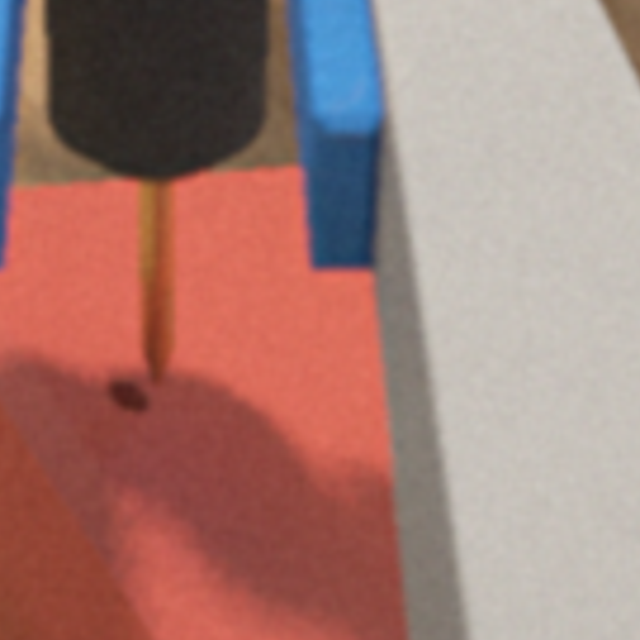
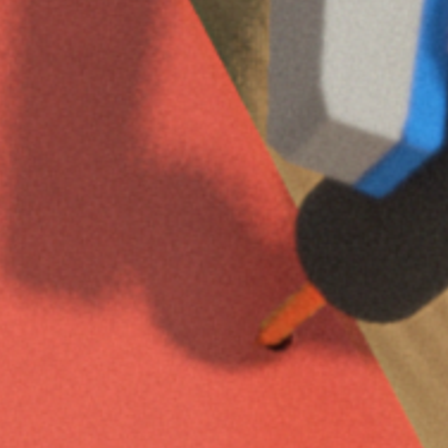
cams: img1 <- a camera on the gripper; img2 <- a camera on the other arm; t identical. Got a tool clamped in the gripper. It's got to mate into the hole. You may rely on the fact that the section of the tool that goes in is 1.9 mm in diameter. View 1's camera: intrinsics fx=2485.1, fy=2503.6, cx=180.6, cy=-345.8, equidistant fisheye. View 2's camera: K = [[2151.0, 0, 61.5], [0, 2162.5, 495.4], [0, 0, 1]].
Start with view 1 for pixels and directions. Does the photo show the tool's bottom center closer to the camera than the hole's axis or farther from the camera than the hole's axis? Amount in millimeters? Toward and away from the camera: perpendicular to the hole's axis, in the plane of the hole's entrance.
1.5 mm farther
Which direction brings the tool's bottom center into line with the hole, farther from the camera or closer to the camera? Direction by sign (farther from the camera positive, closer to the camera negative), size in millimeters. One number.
-1.5
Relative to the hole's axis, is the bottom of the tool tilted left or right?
Right
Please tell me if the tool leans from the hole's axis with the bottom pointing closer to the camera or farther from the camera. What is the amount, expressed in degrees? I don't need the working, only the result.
7.4° farther
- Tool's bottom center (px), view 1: (157, 386)
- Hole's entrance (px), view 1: (129, 394)
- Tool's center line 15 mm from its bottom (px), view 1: (157, 155)
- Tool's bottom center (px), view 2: (255, 345)
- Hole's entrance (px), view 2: (277, 335)
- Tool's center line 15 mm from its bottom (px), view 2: (348, 264)
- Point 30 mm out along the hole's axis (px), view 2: (305, 116)
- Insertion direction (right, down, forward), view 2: [0.04, 0.37, 0.93]
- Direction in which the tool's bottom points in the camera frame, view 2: [-0.34, 0.30, 0.89]
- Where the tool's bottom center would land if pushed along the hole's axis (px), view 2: (254, 346)
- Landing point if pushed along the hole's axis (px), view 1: (156, 388)
